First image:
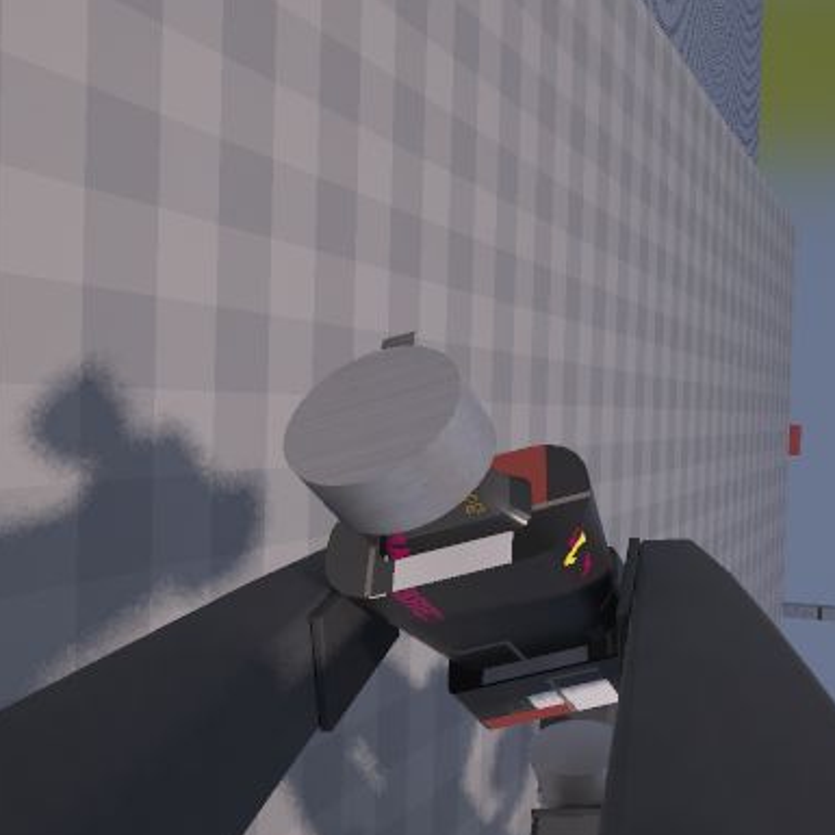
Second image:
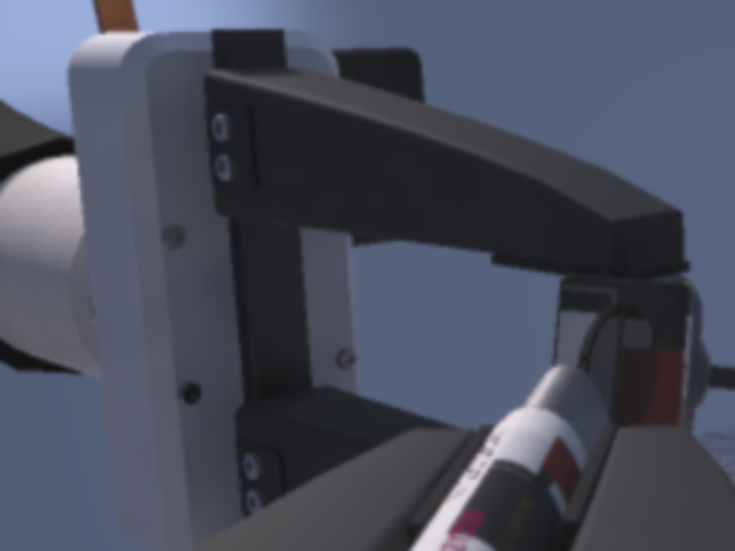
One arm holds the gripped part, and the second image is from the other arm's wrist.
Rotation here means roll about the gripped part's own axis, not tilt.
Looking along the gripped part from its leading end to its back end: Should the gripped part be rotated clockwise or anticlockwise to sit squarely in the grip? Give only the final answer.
Anticlockwise
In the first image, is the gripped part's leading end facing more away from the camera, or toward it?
Away
